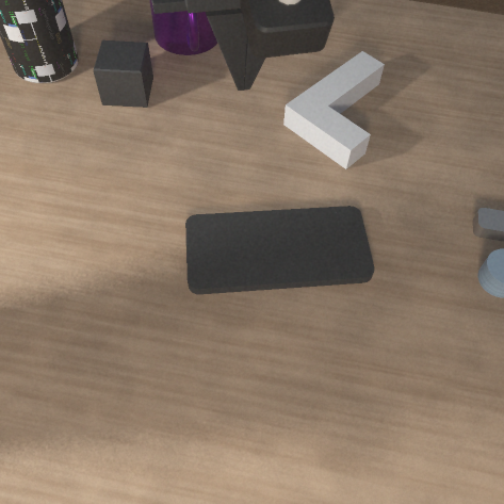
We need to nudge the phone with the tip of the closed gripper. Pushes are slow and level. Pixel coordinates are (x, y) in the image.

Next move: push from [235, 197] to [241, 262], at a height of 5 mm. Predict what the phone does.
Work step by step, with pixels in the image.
In the image, it goes mostly down.
The center of mass is at [278, 248].
The push's line passes left of the center of mass.
Pushing down, left of the center of mass, turns it counterclockwise.
Answer: It slides, and turns counterclockwise by about 30° (seen from above).
